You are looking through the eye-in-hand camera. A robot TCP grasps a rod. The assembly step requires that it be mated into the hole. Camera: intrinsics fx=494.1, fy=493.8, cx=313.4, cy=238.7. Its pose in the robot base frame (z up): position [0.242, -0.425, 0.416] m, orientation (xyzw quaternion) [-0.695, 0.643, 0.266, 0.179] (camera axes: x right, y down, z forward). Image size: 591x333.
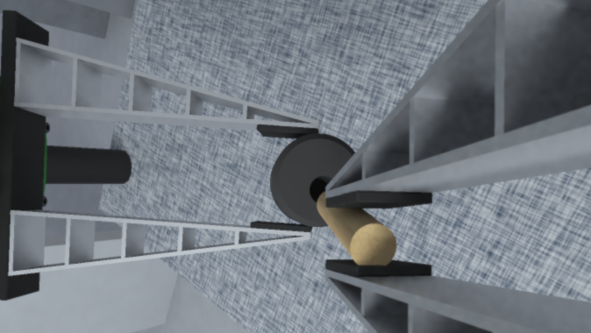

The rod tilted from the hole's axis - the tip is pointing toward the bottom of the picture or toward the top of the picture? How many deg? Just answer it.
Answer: up, 8 degrees
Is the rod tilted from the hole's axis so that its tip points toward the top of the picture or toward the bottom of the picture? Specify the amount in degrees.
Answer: up, 8 degrees
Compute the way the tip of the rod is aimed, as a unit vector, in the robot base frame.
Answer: [0.07, 0.69, -0.72]
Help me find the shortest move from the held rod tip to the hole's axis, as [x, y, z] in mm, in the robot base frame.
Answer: [5.5, -0.9, -1.4]
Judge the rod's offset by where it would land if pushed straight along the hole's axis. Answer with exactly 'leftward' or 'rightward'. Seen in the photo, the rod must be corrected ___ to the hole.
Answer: rightward
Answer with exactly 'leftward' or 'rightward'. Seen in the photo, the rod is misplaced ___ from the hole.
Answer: leftward
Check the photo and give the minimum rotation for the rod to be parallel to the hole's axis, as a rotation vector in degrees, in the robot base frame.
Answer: [1, 6, 6]
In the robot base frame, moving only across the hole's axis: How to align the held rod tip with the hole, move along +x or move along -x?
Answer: +x
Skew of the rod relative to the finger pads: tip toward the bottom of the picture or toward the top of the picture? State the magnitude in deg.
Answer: up, 12 degrees
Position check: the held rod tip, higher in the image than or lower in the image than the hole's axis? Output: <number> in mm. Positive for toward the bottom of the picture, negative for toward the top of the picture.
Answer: +5.5
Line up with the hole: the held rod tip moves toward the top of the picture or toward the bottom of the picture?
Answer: up
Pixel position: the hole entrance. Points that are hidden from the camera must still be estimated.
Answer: (323, 190)
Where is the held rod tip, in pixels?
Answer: (331, 204)
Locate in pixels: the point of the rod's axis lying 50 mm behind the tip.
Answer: (363, 236)
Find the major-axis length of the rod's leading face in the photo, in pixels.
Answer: 30 px
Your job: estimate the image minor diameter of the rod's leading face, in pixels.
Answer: 29 px
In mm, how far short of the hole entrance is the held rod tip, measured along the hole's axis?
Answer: Unclear from nearly end-on: probably 24 to 44 mm. A side view would help.
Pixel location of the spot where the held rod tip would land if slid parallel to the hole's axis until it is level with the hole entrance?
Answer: (319, 204)
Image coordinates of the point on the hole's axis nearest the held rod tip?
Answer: (337, 188)
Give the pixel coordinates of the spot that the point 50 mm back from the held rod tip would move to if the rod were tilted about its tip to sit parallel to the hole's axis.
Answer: (367, 205)
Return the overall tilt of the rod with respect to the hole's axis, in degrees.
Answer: 8 degrees
